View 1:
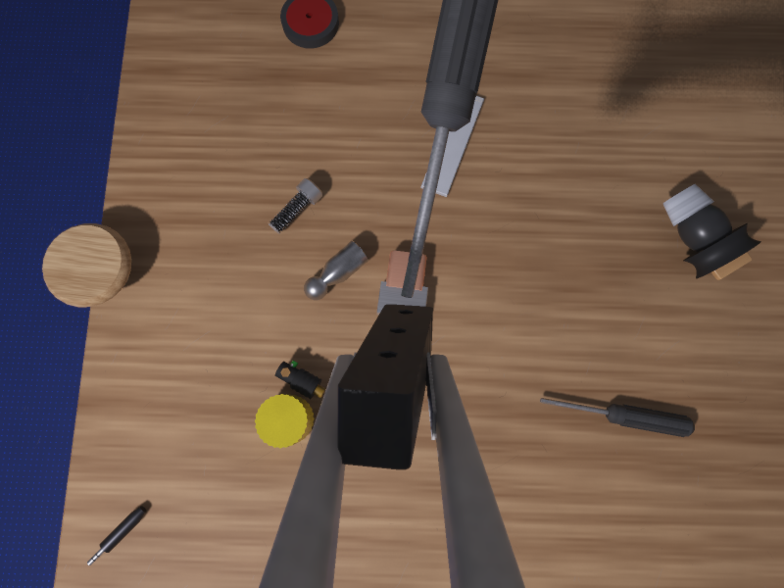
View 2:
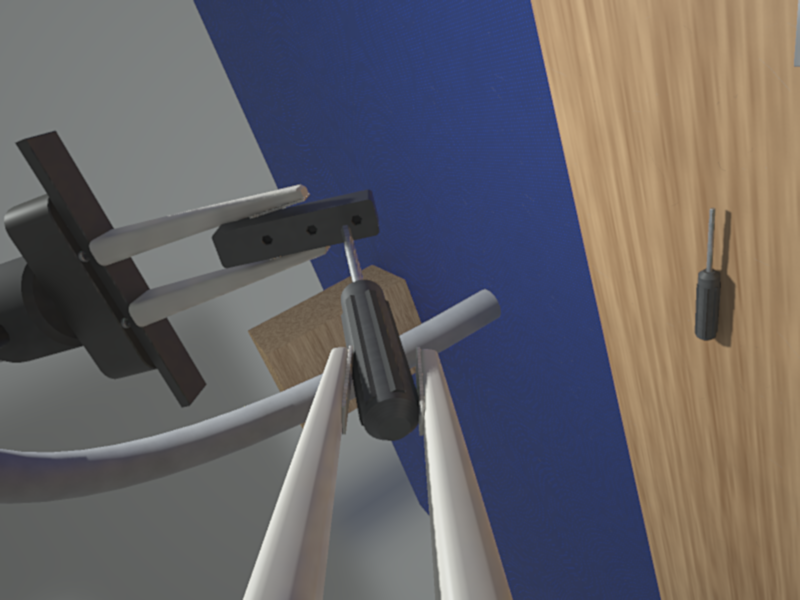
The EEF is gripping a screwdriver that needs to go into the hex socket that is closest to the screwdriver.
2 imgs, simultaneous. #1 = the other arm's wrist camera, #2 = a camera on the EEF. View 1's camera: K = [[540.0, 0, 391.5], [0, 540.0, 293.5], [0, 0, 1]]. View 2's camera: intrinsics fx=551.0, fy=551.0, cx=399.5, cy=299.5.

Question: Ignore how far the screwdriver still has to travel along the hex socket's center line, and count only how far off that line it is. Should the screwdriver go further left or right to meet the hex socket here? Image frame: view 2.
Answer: right

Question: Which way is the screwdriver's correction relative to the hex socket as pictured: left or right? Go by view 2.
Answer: Right

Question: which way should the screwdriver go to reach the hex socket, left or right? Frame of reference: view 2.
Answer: right

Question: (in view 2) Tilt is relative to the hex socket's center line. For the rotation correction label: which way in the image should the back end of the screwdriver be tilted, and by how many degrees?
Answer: Left, 9°

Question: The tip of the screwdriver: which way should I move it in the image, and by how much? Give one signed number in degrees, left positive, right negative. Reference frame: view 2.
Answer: -9°

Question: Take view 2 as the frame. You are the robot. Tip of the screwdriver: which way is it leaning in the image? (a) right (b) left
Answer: b

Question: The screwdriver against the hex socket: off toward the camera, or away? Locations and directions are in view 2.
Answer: away

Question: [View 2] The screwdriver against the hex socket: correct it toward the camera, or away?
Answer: toward the camera

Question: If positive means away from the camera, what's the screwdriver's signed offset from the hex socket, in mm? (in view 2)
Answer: +2.0 mm

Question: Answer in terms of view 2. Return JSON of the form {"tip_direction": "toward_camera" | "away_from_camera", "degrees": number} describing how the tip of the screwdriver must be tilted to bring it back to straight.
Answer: {"tip_direction": "away_from_camera", "degrees": 7}
